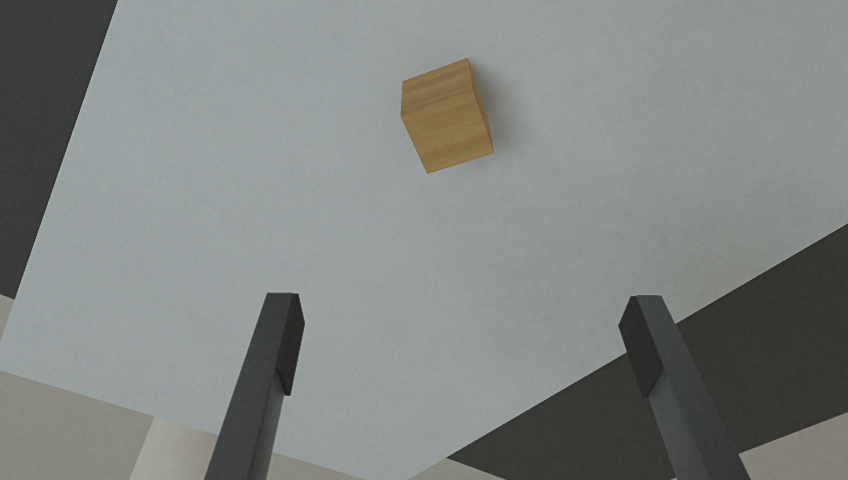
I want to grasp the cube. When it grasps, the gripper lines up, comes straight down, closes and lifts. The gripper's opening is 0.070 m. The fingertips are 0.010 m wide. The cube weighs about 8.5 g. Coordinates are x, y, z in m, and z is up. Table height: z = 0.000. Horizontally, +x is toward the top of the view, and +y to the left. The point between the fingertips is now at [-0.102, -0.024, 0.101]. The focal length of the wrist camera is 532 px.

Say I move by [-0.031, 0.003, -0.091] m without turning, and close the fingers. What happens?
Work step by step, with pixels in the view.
Open fingertips: [346, 176] and [529, 178]
Their height above the table: 0.010 m
Way in: clear.
Between the pads: nothing. They close 0.006 m to the side of it.
Answer: The fingers miss it, and close on air.

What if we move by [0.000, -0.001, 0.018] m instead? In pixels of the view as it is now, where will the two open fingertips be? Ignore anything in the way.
[289, 380] and [652, 382]

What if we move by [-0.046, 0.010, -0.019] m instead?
[303, 357] and [534, 358]
